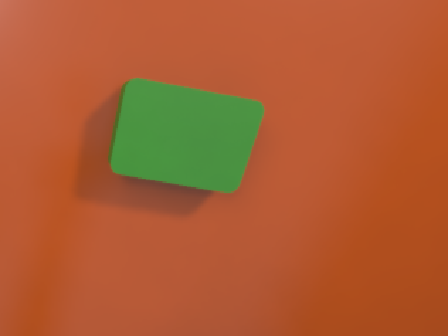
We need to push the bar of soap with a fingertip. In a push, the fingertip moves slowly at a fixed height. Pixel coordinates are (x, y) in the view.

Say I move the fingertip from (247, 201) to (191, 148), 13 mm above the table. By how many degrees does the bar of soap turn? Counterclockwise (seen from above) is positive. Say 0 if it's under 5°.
0
